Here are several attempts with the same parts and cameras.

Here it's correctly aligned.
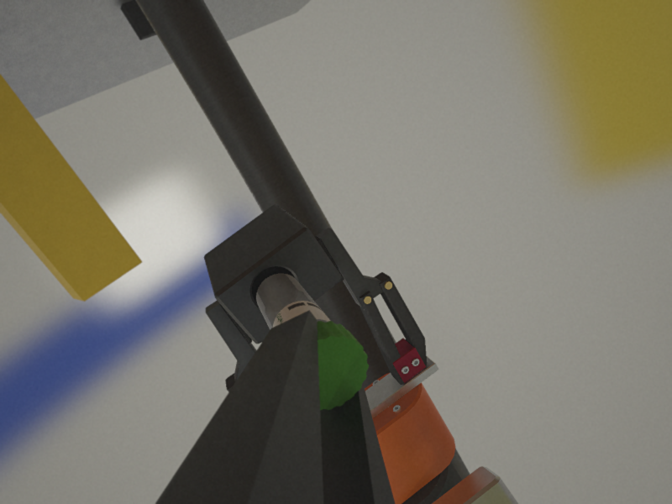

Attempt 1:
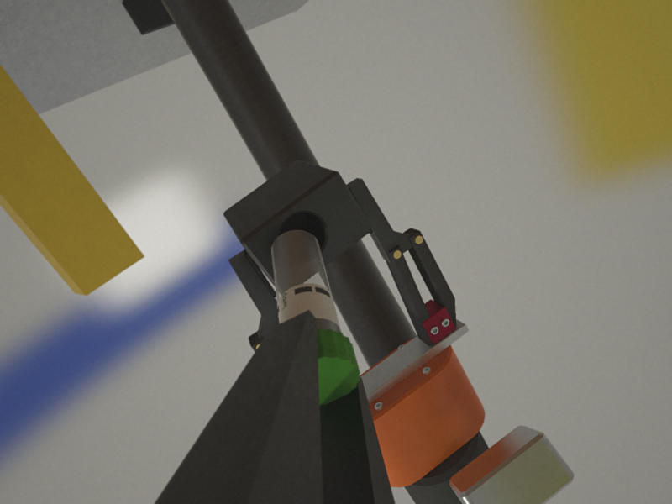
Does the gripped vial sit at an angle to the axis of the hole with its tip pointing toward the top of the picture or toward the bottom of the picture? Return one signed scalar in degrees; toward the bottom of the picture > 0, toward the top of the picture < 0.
-22.2
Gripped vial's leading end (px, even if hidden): [295, 248]
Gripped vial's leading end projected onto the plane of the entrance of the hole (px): [292, 245]

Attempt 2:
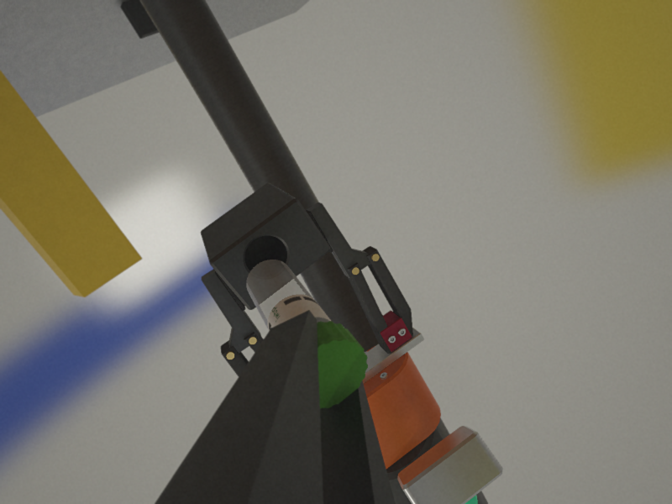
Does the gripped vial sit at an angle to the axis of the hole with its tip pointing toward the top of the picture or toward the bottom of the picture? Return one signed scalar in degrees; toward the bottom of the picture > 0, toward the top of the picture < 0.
-7.0
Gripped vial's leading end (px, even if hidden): [269, 280]
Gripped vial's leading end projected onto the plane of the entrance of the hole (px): [258, 263]

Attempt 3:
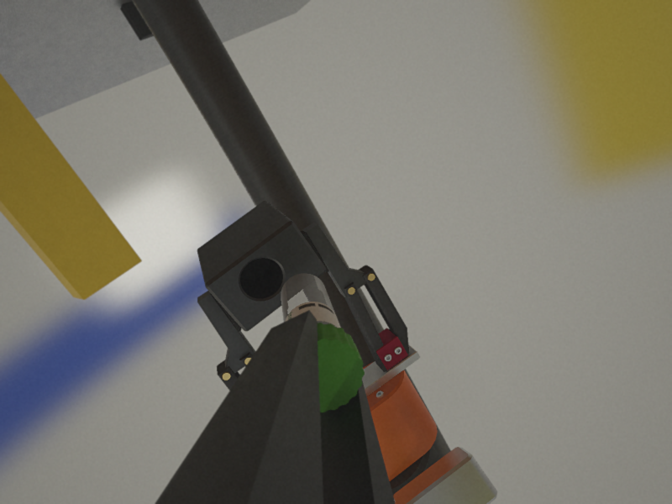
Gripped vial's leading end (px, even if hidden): [303, 294]
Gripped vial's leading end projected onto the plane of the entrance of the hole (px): [290, 277]

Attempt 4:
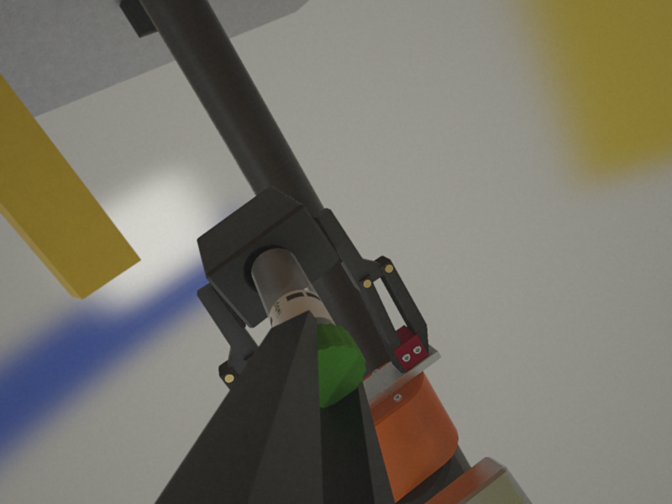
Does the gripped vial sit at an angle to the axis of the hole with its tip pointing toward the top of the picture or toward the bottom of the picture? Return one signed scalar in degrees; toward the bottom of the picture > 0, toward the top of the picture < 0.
-12.6
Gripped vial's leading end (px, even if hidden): [274, 268]
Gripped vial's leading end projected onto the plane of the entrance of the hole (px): [273, 266]

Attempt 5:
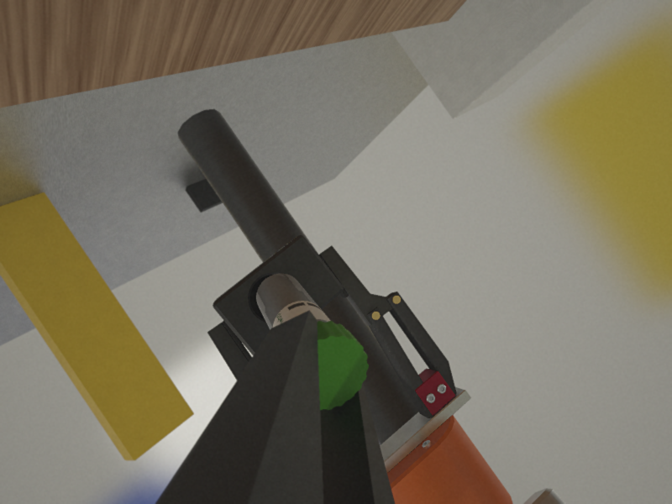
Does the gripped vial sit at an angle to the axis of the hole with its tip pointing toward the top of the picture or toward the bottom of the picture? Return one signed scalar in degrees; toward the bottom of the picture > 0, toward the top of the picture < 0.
-20.2
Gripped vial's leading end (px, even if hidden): [278, 294]
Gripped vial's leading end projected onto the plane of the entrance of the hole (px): [277, 294]

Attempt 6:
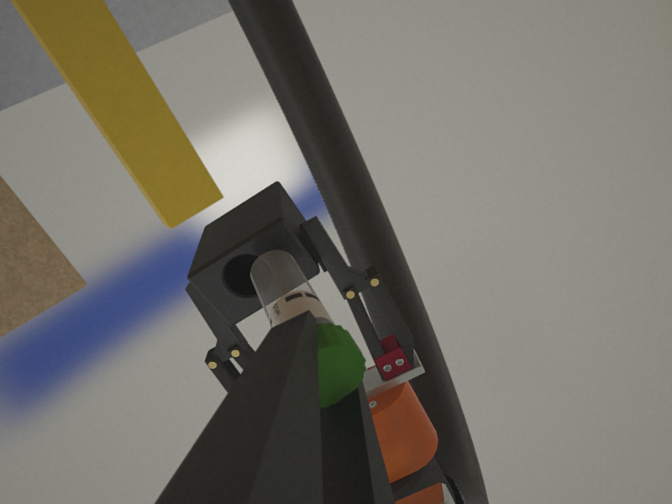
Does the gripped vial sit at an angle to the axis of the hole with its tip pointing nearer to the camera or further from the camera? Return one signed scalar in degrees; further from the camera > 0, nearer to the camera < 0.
-3.3
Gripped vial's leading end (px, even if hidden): [273, 270]
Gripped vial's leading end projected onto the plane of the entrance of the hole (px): [273, 260]

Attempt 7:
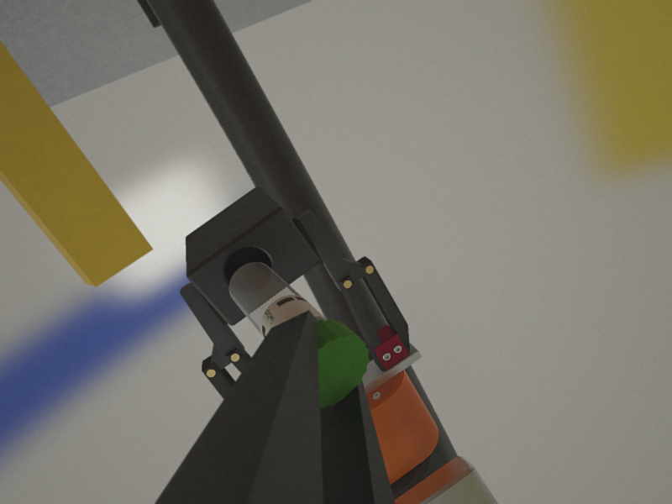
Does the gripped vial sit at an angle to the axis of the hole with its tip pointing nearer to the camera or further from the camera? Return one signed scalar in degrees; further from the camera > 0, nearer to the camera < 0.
-9.5
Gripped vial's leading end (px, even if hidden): [251, 283]
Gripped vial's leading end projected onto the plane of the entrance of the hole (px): [247, 273]
